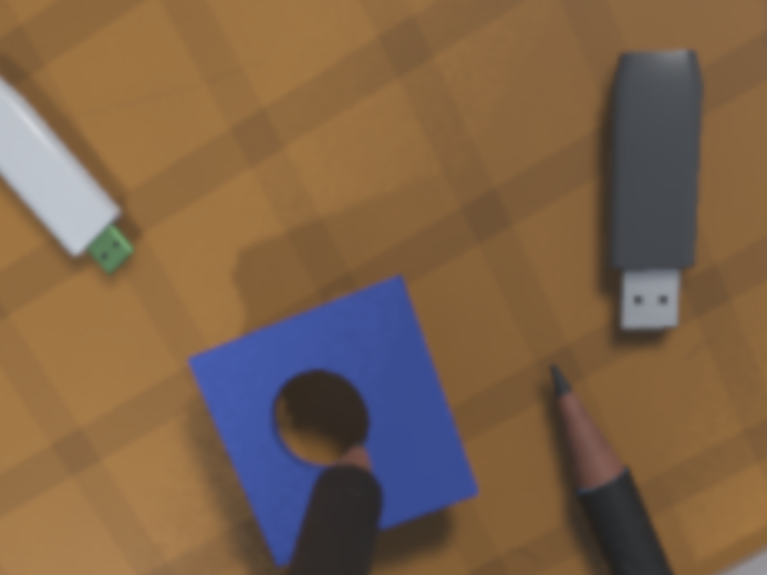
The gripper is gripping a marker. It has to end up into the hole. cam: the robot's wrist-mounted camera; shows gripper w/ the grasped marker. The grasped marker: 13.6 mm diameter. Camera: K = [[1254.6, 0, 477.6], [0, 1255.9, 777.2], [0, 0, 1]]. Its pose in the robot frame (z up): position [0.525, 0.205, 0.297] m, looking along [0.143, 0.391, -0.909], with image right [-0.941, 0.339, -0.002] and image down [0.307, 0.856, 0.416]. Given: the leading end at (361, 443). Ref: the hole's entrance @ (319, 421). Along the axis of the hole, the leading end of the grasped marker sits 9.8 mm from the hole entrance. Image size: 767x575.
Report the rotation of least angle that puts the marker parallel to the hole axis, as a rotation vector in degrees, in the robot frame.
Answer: [10, -4, 0]

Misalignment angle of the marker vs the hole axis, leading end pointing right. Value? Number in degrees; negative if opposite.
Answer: 1

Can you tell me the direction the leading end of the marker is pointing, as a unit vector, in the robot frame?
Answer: [-0.08, -0.18, -0.98]

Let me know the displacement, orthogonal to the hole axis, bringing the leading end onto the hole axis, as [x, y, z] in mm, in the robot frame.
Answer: [7.9, -5.9, 0.0]

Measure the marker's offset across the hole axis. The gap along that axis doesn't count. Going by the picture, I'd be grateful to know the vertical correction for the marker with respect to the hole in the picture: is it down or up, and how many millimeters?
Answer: Up, 2.9 mm

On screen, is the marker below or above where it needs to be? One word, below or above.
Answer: below

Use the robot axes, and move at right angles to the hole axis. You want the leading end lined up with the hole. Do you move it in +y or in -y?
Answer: -y

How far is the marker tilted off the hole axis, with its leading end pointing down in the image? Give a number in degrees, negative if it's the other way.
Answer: -11

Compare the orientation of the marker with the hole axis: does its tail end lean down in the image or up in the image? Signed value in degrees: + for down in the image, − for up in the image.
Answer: 11

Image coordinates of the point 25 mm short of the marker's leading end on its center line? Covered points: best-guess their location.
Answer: (349, 492)

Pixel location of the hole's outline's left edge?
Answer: (270, 421)

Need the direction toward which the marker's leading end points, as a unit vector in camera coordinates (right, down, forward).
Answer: [0.02, -0.58, 0.81]

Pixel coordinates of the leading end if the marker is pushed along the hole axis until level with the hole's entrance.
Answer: (365, 435)

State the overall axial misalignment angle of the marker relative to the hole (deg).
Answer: 11°
